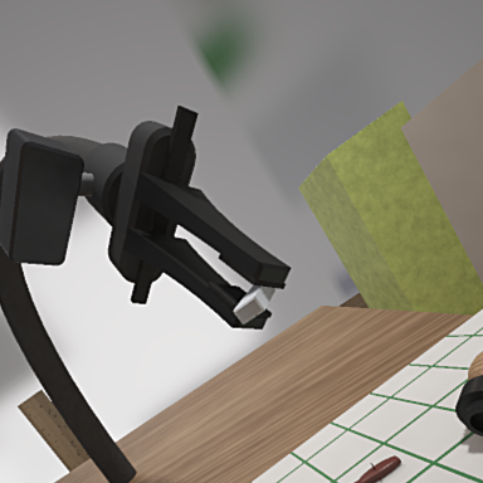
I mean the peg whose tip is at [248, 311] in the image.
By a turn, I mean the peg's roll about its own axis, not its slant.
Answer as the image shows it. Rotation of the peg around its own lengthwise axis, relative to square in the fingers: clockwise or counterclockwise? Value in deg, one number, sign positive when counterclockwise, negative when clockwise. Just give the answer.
-31
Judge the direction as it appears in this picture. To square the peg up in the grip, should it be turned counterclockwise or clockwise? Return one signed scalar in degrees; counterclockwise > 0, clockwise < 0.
31
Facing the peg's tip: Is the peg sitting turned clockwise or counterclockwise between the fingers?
Clockwise
